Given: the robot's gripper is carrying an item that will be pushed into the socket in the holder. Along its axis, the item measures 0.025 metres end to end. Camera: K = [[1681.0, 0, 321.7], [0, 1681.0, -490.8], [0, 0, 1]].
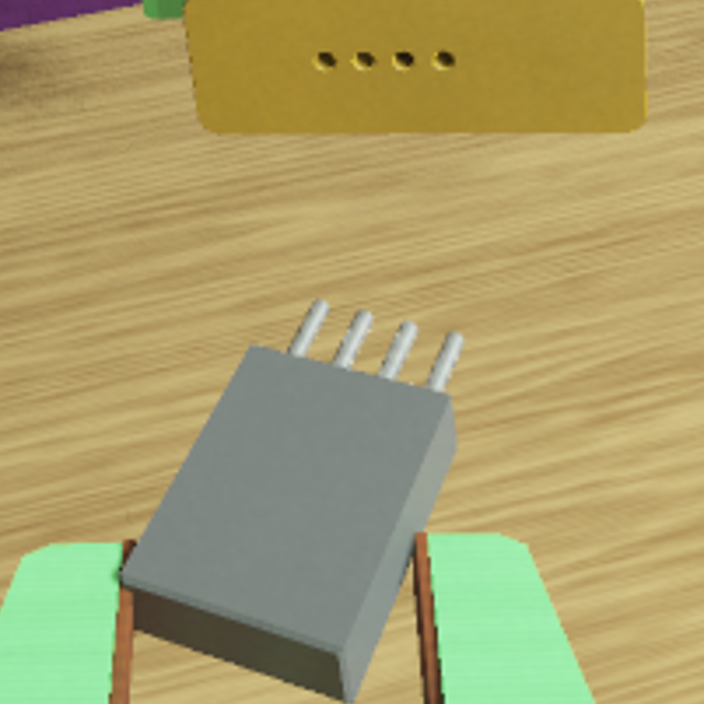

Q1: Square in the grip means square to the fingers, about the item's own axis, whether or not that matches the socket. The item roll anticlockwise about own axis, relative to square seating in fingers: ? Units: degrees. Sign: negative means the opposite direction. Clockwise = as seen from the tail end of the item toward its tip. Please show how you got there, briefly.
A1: Across its tip, its midline runs from (313, 305) to (463, 341)
Square in the fingers, that would run from (313, 296) to (464, 350)
So it's rolled about 8° anticlockwise
So: +8
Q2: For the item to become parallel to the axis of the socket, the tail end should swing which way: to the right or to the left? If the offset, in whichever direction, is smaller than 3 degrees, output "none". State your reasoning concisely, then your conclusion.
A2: Tip at (387, 322)
20 mm back along its center line: (269, 564)
If it were straight, that would be at (367, 587)
The difference has a component of 100.6 px to the left
At about 16.24 px/mm, that's 100.6 / 16.24 = 6.2 mm
Its tail end leans asin(6.2 / 20) = 18° that way, so its tip points to the right
So: Right
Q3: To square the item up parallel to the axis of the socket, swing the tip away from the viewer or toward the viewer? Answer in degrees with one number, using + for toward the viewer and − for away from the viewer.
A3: -1
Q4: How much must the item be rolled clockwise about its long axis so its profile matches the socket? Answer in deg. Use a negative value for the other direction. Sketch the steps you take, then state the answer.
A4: Across its tip, its midline runs from (313, 305) to (463, 341)
Matched to the socket, that would run from (313, 302) to (463, 344)
So it's rolled about 3° anticlockwise
So: +3
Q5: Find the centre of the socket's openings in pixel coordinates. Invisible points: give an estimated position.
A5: (384, 61)
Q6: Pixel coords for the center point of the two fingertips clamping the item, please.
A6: (275, 557)
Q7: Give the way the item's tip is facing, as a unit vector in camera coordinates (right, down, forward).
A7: [0.40, -0.34, 0.85]
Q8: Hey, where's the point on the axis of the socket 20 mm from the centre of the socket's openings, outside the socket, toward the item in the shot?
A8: (368, 233)
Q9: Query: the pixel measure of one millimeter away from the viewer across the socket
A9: 9.2
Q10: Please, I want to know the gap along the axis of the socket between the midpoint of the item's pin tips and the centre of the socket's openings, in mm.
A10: 28.6 mm
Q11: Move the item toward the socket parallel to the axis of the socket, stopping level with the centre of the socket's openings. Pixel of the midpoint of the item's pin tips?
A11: (406, 59)
